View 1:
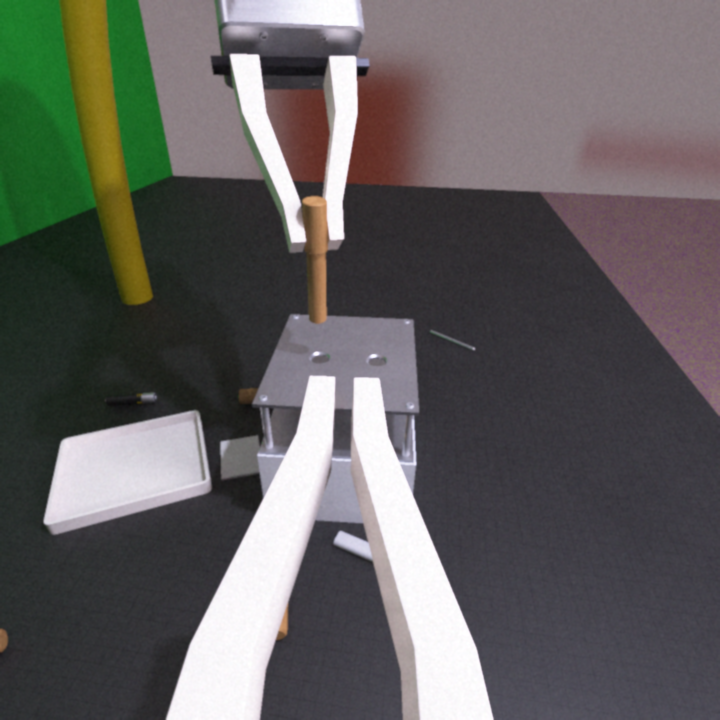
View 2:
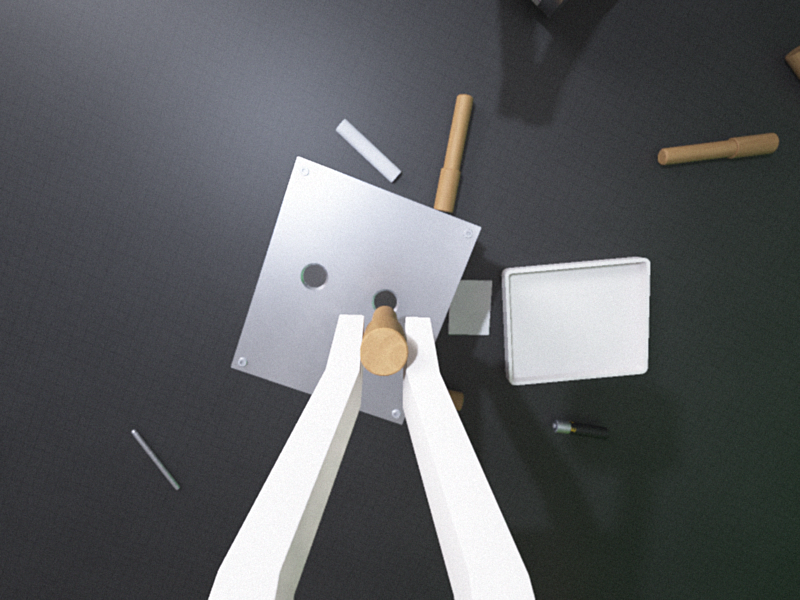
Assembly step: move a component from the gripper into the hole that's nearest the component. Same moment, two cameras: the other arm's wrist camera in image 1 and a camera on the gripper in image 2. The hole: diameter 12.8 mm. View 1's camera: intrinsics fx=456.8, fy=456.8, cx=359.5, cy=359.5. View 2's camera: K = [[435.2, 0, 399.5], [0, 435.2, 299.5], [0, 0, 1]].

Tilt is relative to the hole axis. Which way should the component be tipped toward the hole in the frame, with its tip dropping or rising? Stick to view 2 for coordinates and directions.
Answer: rising

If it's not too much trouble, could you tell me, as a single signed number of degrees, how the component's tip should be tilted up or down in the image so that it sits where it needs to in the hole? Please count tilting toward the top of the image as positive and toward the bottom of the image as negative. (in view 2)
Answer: +6°

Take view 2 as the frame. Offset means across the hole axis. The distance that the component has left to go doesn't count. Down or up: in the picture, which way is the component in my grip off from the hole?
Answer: down
